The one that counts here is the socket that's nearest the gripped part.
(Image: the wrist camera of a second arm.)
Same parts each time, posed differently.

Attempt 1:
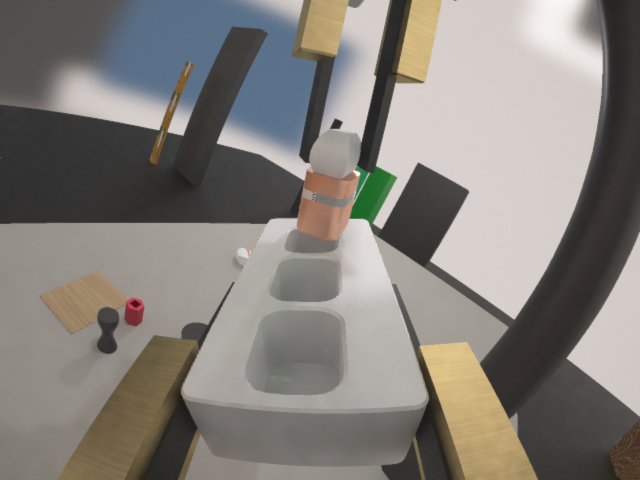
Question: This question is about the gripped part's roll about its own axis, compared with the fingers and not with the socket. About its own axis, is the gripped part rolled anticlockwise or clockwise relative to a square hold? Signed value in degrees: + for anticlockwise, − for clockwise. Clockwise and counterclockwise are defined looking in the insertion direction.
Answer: -32
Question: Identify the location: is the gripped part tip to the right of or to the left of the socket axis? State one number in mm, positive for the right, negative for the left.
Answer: 5.7
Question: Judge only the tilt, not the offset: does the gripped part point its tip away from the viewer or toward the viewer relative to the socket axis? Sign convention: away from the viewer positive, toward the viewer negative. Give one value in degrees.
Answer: 3
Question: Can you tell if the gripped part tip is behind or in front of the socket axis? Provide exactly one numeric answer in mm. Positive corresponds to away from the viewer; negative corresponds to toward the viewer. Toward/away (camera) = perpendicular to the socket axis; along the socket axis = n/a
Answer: -0.4
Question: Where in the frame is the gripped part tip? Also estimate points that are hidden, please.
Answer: [323, 226]
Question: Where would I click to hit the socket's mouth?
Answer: [311, 237]

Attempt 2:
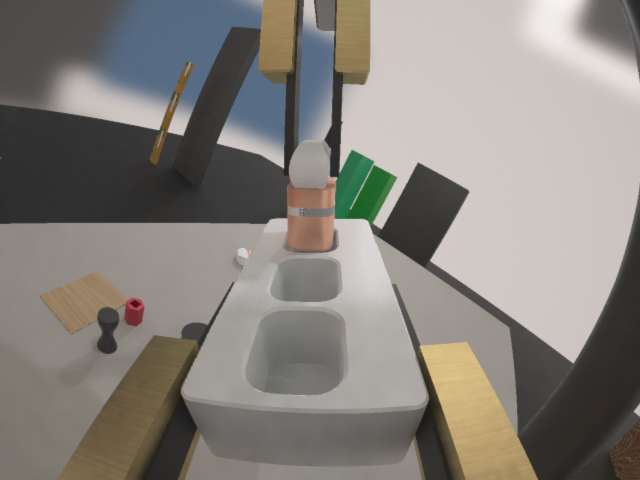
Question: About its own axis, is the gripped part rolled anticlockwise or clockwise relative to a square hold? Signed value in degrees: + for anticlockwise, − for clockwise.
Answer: 0
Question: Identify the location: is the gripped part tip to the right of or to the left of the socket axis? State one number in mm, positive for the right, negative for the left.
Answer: 0.2
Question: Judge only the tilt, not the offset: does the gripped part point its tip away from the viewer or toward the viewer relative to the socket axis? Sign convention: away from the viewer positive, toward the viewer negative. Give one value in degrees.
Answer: 0
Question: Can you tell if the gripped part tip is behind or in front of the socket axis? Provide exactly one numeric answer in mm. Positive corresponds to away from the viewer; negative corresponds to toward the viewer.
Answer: -2.6
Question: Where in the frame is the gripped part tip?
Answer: [311, 238]
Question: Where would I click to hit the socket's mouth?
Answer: [311, 237]

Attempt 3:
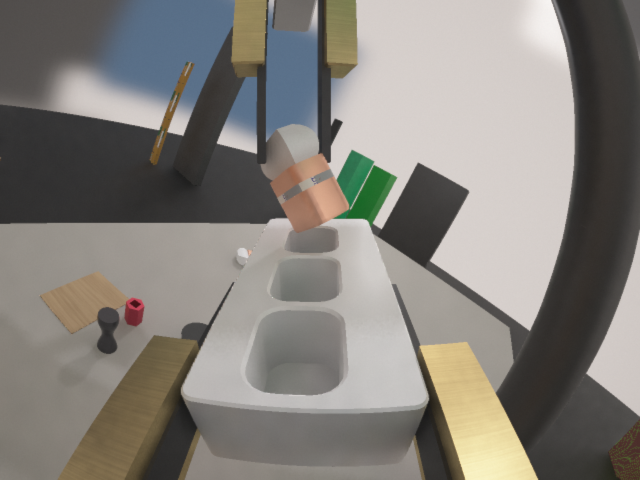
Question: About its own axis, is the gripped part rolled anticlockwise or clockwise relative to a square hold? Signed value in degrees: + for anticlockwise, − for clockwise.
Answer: 20
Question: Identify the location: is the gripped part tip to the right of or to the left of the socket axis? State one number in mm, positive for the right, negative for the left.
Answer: 5.1
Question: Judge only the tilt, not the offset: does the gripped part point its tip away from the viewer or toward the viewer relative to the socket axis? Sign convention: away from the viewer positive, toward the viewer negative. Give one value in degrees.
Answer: -14
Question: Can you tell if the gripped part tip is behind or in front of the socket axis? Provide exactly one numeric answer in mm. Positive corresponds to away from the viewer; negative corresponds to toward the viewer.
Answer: -3.2
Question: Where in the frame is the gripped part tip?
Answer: [322, 221]
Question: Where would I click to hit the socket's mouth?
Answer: [311, 237]

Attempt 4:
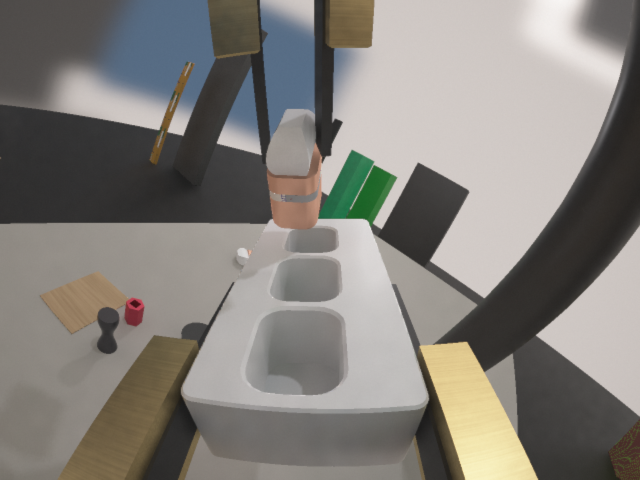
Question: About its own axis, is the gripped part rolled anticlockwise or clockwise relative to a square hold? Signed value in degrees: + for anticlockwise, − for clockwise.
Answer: -18
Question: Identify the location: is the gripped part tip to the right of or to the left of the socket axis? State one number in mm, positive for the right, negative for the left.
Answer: -6.0
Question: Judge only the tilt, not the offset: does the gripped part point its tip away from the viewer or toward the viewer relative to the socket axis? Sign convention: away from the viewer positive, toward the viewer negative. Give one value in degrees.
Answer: 25
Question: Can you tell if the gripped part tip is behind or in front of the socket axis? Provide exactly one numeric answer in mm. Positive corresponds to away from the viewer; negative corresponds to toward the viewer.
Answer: 0.6
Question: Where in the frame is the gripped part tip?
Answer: [298, 208]
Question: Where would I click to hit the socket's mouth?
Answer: [311, 237]

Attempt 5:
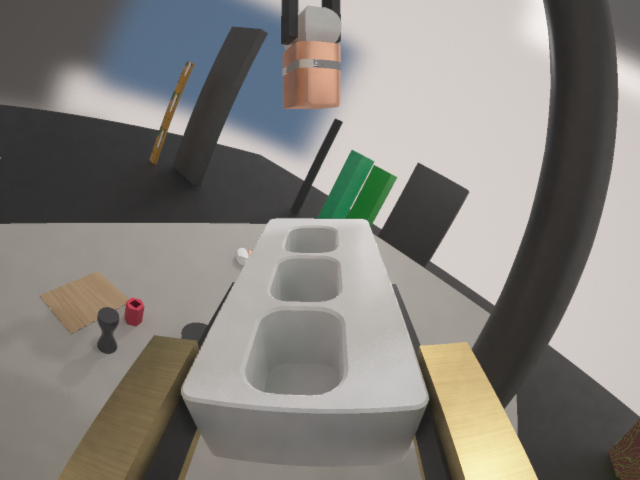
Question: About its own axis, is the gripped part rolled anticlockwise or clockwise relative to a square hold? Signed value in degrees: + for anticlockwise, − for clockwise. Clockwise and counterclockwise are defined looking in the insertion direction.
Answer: 0
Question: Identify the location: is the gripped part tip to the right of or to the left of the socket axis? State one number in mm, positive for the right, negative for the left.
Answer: 0.1
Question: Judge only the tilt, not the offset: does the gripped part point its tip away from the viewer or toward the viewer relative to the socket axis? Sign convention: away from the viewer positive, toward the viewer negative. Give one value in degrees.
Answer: 0
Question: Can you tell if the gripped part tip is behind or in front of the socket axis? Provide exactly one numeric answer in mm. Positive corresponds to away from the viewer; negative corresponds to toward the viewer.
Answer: 2.5
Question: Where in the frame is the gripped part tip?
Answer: [310, 107]
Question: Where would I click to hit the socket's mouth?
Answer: [311, 237]

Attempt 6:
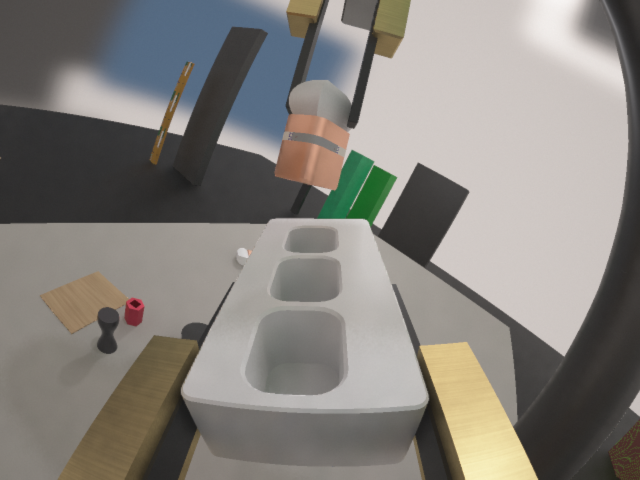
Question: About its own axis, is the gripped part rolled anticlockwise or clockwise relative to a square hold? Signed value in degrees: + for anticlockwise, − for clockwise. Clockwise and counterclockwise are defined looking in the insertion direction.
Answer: -32
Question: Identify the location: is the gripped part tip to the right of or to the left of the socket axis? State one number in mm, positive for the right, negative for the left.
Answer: -2.1
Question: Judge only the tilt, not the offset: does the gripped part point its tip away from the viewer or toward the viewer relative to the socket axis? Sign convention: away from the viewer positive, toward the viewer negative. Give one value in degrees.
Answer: -12
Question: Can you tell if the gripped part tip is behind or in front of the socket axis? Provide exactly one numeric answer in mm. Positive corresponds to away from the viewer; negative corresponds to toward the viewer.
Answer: -3.6
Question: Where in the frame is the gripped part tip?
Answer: [306, 183]
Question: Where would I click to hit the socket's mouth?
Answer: [311, 237]

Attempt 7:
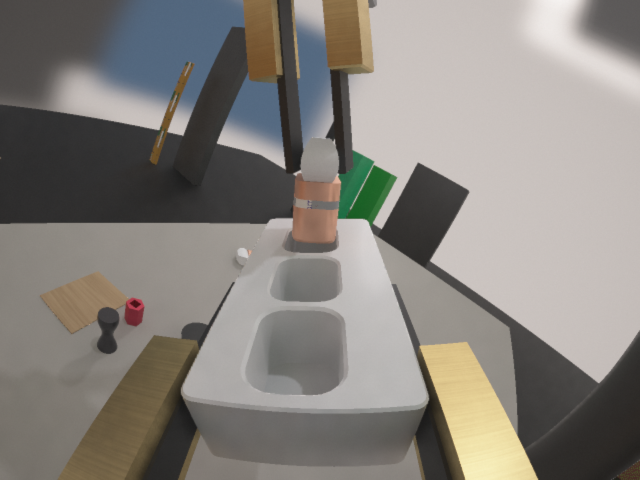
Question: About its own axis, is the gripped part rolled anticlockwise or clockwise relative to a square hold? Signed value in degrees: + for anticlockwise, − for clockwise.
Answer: 22
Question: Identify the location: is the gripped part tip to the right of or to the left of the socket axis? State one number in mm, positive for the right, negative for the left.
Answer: 1.1
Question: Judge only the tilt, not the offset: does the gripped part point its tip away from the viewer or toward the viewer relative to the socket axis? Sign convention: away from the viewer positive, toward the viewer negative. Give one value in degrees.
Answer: -2
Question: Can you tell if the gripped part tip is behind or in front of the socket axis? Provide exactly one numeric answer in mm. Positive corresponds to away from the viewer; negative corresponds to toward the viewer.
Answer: 2.0
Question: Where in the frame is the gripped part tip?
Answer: [313, 233]
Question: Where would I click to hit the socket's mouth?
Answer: [311, 237]
